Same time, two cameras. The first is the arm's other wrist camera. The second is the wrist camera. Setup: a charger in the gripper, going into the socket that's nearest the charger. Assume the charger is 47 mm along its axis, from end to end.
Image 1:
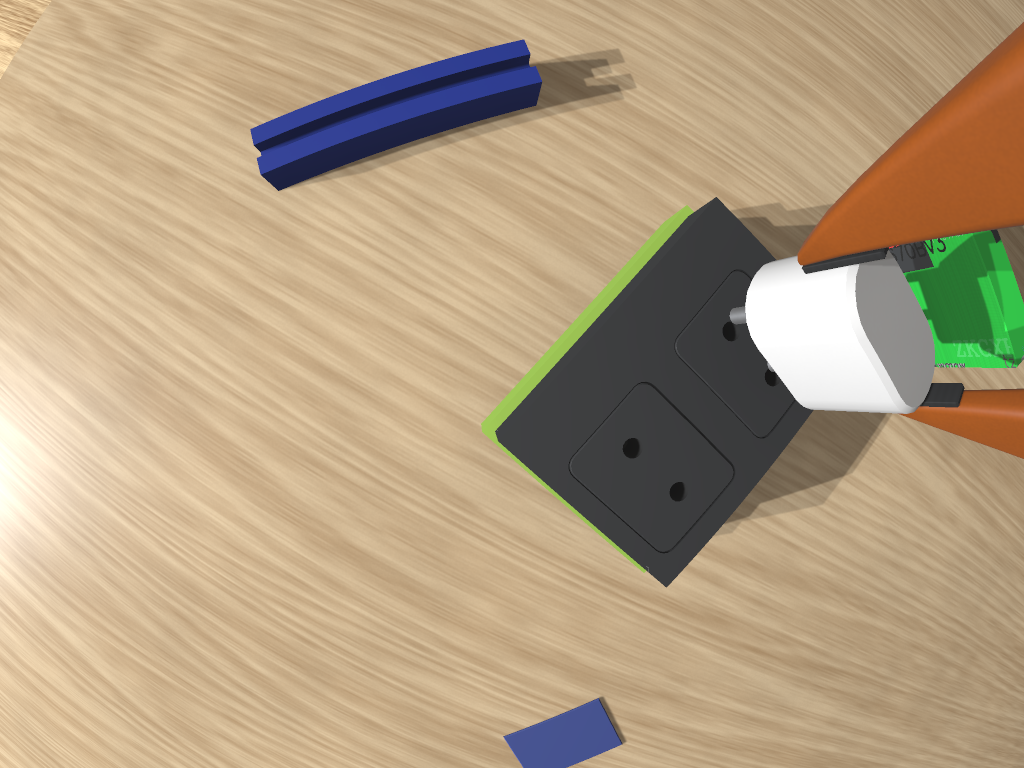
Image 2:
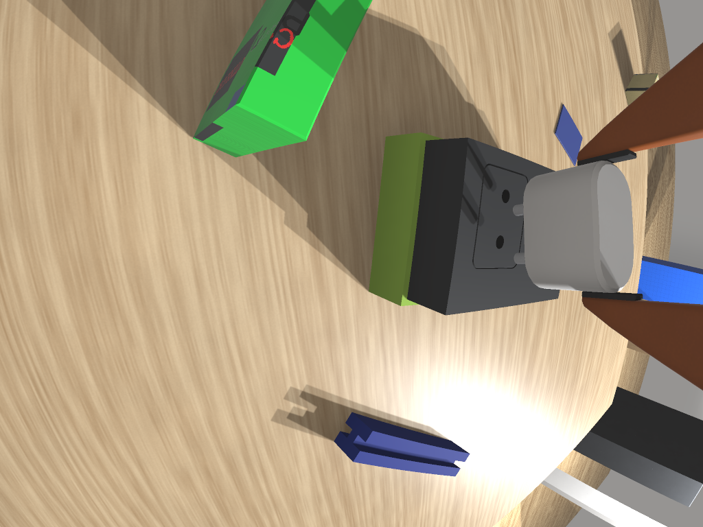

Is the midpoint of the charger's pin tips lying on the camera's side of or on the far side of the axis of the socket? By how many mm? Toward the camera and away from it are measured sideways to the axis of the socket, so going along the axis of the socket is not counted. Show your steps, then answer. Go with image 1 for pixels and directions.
Image 1: tip at [753, 340], socket at [752, 354]
Image 2: tip at [516, 234], socket at [503, 219]
Let g be the gap along the axis, d the offset away from image 1's camera, and s the offset downward in image 1
s ≈ -3.8 mm
In image 1 it looks 0.5 mm out along the axis: 0.48 g + 0.88 d + 0.02 s = 0.5
In image 2 it looks 6.2 mm out along the axis: 0.82 g - 0.42 d + 0.4 s = 6.2
Solving: g = 7.6 mm, d = -3.5 mm
Answer: 3.5 mm to the camera's side
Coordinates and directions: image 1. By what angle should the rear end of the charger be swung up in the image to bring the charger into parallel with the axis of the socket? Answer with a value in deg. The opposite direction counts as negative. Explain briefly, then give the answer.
Tip at [753, 340]
30 mm back along its center line: [840, 333]
If it were straight, that would be at [815, 335]
The difference has a component of 1.1 px up in the image
At about 4.39 px/mm, that's 1.1 / 4.39 = 0.3 mm
Its rear end leans asin(0.3 / 30) = 1° that way, so its tip points down in the image
Answer: -1
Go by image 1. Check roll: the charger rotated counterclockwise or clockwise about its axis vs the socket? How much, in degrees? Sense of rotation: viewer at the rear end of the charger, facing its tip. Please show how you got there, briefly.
Across its tip, its midline runs from [729, 310] to [775, 369]
Matched to the socket, that would run from [730, 310] to [774, 369]
So it's rolled about 1° counterclockwise
Answer: 1° counterclockwise
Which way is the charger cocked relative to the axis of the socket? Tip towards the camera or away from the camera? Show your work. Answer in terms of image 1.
Tip at [753, 340]
30 mm back along its center line: [840, 333]
If it were straight, that would be at [815, 335]
The difference has a component of 28.4 px away from the camera
At about 3.34 px/mm, that's 28.4 / 3.34 = 8.5 mm
Its rear end leans asin(8.5 / 30) = 16° that way, so its tip points towards the camera
Answer: Towards
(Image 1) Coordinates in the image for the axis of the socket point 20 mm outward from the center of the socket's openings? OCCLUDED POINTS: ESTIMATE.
[788, 352]
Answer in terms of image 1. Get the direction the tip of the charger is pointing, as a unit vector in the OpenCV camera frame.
[-0.35, 0.00, 0.94]
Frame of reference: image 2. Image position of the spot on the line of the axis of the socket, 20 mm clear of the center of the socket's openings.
[544, 225]
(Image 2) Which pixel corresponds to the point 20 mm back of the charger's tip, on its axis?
[554, 231]
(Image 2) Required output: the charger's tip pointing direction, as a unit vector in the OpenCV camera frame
[-0.35, 0.00, 0.94]
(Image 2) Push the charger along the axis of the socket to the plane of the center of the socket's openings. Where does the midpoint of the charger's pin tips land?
[501, 231]
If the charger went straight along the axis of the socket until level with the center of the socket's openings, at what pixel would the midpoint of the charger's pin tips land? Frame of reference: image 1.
[741, 341]
